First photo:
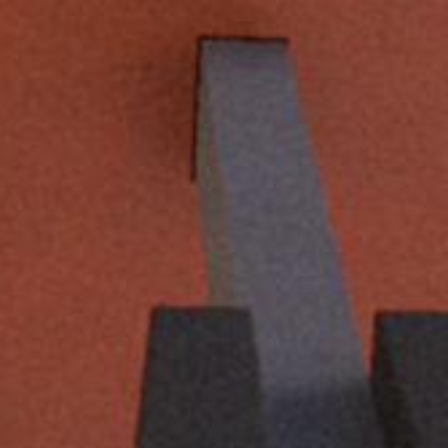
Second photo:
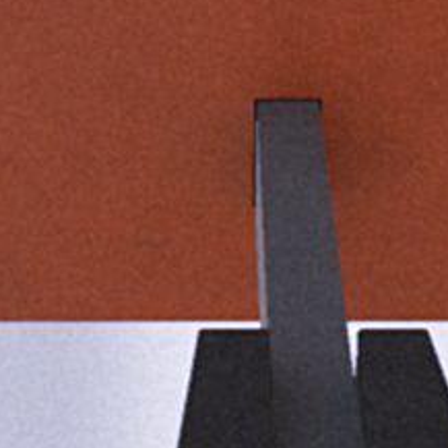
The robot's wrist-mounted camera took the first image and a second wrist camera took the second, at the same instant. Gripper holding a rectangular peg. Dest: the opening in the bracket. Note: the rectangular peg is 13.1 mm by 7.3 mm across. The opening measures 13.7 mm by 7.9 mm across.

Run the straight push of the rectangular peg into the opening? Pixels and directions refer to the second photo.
Yes. It's lined up and straight, so push it straight in.
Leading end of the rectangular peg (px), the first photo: [239, 111]
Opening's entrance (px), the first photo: [239, 110]
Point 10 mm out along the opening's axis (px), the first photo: [246, 151]
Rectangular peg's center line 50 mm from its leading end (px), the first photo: [284, 367]
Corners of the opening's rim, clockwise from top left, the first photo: [197, 35], [288, 37], [280, 184], [190, 182]
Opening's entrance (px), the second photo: [286, 154]
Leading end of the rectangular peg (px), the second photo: [286, 154]
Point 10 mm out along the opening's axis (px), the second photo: [289, 188]
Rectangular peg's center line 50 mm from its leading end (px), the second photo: [303, 358]
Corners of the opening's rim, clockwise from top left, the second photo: [253, 98], [321, 98], [318, 207], [252, 207]
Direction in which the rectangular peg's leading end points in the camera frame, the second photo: [0.00, -0.50, 0.86]
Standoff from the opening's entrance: 0 mm
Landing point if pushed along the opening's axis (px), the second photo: [286, 154]
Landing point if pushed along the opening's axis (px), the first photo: [239, 110]
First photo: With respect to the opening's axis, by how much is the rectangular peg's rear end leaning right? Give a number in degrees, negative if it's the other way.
0
